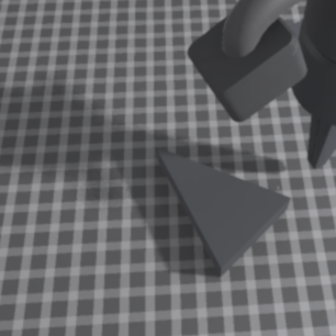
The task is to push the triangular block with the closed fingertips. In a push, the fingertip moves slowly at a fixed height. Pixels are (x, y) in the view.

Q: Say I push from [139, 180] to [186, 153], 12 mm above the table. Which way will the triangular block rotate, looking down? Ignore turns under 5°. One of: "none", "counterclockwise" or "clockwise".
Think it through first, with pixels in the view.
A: In the view, it goes mostly right.
The center of mass is at [220, 207].
The push's line passes above the center of mass.
Pushing right, above the center of mass, turns it clockwise.
Answer: clockwise
